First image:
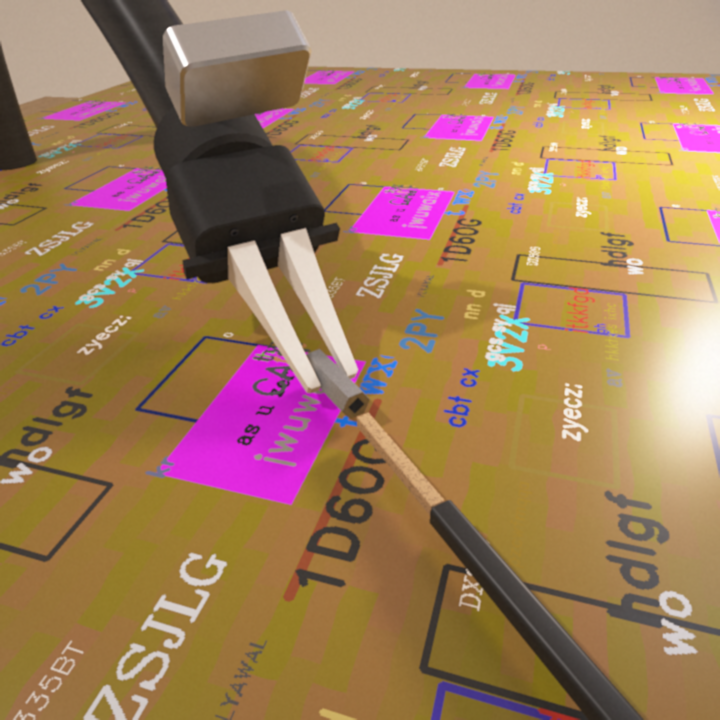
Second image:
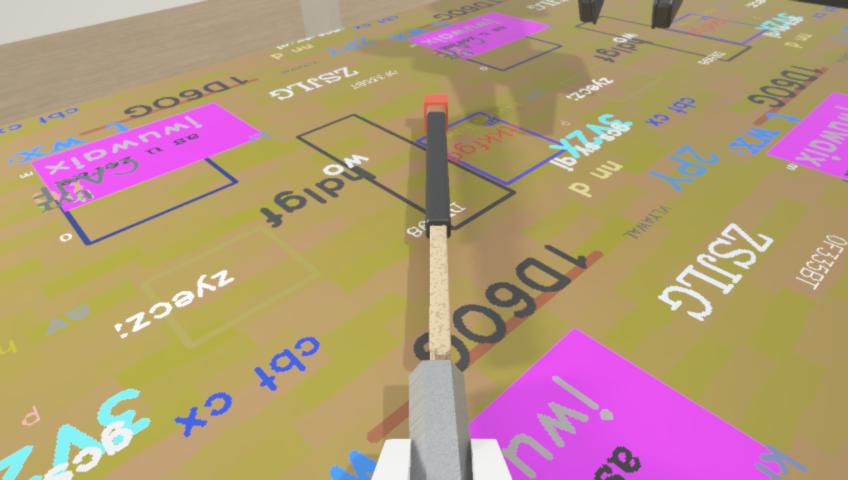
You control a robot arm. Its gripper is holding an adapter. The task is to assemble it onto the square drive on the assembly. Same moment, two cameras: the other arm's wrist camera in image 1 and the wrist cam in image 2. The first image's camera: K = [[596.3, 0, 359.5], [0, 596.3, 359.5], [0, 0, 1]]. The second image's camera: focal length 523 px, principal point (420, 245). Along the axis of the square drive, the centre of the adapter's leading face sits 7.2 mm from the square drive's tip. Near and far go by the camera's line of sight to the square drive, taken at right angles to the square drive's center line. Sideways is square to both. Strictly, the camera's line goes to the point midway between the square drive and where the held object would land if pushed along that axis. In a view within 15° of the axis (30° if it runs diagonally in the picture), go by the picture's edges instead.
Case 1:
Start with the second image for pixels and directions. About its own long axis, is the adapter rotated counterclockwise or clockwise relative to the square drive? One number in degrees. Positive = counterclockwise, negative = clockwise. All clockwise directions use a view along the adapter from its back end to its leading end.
-31.3
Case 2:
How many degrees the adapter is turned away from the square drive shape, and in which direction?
31.3° clockwise
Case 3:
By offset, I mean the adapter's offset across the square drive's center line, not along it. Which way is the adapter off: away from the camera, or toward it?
toward
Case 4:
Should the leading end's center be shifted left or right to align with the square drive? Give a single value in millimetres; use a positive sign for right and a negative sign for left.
+1.3
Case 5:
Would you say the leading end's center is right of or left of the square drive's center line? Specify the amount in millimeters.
left, 1.3 mm
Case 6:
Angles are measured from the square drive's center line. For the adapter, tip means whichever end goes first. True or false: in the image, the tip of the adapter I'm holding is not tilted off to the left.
False
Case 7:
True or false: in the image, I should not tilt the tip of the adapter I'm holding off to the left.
True
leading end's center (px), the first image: (356, 405)
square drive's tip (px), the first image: (361, 418)
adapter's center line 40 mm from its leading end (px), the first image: (317, 364)
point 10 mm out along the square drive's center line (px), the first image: (351, 406)
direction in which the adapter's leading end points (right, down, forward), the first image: [0.51, 0.47, -0.72]
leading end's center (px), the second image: (436, 374)
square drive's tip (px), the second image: (440, 358)
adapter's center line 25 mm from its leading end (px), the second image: (441, 457)
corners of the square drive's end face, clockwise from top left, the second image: (431, 352), (449, 352), (449, 363), (432, 363)
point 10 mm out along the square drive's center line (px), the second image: (441, 386)
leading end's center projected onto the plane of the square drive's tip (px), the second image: (435, 354)
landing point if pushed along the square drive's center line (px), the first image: (363, 414)
